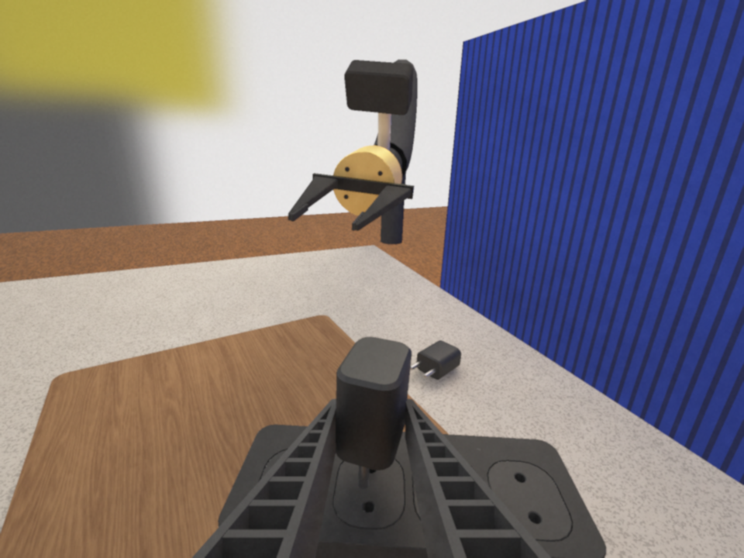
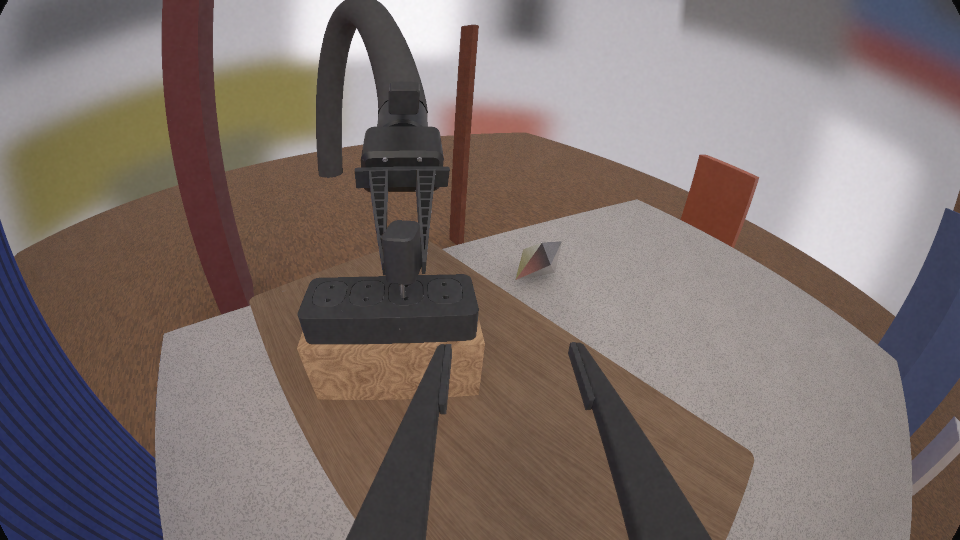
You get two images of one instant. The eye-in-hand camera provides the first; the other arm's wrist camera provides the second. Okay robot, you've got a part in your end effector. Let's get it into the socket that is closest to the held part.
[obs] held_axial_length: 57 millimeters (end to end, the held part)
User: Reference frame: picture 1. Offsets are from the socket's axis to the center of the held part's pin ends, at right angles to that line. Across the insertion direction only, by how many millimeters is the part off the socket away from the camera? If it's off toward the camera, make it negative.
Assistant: +5 mm
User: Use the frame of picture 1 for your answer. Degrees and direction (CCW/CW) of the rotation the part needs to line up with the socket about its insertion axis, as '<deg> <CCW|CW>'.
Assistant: 13 CCW
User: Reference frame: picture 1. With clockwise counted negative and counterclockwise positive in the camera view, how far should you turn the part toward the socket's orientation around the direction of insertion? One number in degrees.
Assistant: +13°
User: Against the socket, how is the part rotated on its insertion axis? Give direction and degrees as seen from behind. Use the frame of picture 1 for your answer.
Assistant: Clockwise 13°
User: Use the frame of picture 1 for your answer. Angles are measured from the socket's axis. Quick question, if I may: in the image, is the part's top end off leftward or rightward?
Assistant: It is off 2° rightward.
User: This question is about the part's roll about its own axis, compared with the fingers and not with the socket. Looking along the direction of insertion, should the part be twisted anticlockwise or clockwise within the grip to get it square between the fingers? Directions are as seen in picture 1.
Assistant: anticlockwise
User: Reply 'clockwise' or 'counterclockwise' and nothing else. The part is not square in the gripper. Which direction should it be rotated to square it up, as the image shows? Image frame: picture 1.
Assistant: counterclockwise
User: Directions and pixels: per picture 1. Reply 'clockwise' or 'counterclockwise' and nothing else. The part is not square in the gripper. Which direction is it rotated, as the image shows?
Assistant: clockwise
